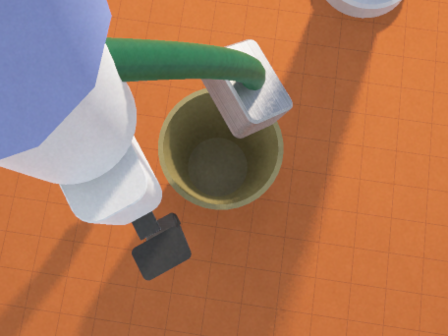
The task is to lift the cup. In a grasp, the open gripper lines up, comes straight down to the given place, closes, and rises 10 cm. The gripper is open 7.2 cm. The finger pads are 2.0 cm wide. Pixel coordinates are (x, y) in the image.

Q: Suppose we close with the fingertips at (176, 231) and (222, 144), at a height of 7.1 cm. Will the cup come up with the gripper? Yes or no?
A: Yes
